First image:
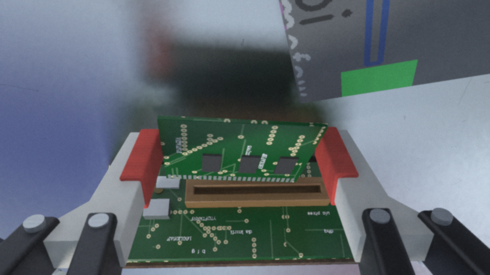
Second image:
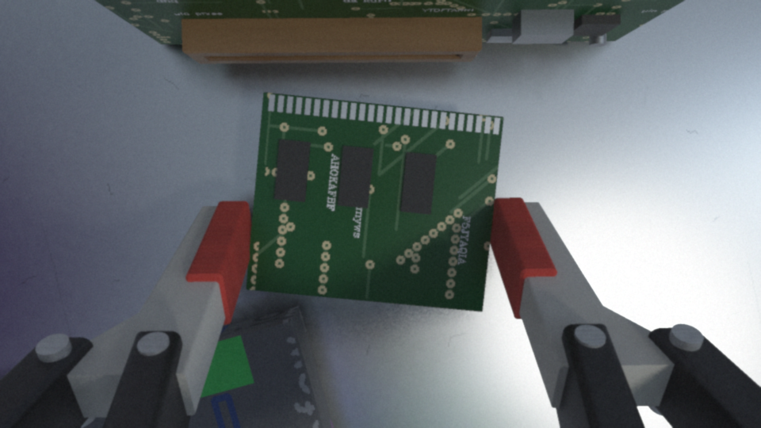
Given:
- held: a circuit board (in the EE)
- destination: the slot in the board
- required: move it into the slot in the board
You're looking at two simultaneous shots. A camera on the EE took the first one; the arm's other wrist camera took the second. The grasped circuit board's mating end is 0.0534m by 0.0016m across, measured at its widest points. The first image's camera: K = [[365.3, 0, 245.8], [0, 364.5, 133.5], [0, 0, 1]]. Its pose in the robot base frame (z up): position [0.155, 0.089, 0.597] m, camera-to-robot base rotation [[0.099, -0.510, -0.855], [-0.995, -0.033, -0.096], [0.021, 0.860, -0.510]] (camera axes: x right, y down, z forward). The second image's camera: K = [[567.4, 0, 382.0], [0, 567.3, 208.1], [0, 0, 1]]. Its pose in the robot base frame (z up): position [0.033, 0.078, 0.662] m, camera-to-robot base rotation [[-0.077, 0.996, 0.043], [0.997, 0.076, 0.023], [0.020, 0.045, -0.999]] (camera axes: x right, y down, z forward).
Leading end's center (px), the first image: [232, 178]
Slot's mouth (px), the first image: [257, 189]
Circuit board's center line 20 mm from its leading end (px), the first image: [237, 156]
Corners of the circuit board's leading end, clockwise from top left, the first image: [168, 175], [293, 179], [294, 182], [168, 178]
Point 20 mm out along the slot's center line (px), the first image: [259, 169]
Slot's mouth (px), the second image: [334, 57]
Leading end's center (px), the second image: [384, 104]
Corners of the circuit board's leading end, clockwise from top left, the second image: [266, 92], [500, 116], [499, 117], [267, 93]
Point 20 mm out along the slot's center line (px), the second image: [336, 148]
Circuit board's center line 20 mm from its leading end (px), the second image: [375, 194]
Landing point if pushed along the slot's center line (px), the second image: [383, 57]
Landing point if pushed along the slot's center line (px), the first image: [232, 188]
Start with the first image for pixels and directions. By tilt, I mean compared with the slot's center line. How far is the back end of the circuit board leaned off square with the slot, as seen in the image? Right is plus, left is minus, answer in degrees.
6°
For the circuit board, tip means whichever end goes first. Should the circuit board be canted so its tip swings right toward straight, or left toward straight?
Right
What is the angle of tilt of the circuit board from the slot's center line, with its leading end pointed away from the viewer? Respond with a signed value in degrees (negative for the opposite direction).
0
